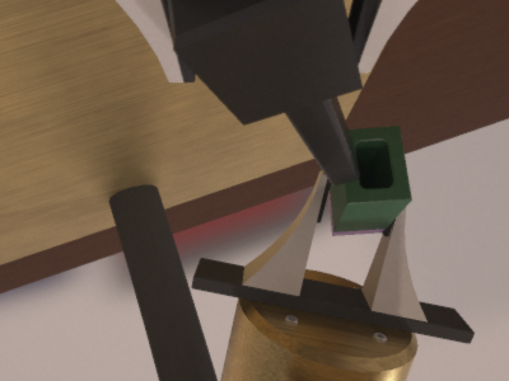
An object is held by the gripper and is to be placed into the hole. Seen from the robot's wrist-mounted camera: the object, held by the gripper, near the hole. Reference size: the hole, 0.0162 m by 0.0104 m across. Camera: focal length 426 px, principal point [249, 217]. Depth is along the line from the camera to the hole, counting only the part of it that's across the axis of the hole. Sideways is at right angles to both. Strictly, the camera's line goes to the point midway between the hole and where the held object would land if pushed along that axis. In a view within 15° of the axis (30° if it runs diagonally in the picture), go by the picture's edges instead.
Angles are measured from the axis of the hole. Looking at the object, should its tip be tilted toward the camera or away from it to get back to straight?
toward
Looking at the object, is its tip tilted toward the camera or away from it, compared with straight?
away
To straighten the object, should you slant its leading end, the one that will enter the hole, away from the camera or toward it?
toward
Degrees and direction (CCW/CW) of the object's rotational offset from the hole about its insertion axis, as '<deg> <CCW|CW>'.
5 CCW
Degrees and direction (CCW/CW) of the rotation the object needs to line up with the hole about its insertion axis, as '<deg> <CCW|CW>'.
5 CW
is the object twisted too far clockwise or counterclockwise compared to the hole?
counterclockwise
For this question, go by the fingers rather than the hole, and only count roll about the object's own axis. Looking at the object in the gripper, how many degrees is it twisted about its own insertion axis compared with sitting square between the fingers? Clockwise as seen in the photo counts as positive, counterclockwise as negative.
-6°
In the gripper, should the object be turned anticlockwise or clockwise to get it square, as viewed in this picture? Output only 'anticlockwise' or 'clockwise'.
clockwise
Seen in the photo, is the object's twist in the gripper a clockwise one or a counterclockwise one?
It's a counterclockwise twist.
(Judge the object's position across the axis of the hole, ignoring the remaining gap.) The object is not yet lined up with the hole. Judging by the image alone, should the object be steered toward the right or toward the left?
Toward the right
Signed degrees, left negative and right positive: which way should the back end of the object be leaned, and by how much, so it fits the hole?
+12°
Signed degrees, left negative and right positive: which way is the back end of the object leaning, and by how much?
-12°
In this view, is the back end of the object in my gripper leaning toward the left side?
Yes
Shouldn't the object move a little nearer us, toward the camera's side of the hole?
No
